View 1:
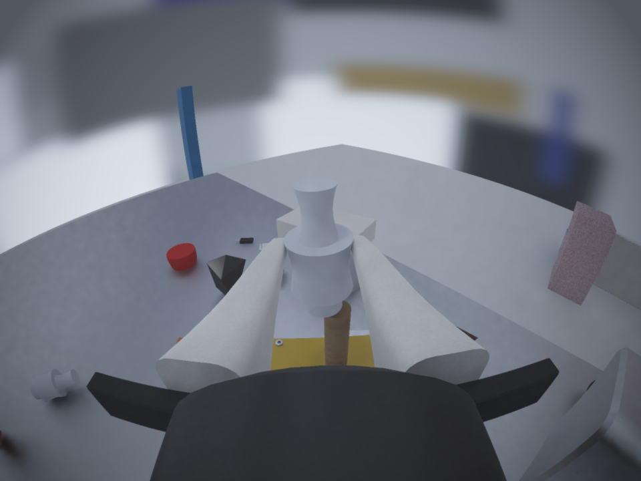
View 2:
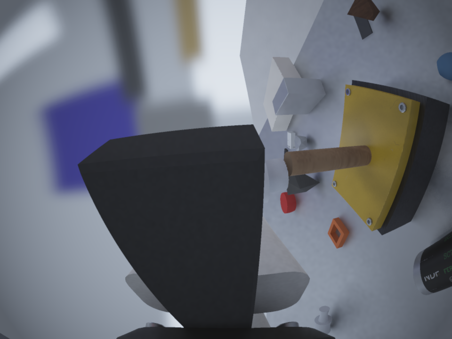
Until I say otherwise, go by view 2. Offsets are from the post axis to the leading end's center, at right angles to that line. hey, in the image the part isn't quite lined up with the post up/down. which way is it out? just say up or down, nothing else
down
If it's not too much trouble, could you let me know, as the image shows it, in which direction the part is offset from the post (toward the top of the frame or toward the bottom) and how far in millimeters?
Toward the bottom of the frame, 5.8 mm
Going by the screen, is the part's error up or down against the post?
The error is down on the screen.
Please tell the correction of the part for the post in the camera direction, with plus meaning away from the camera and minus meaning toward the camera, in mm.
-4.8 mm
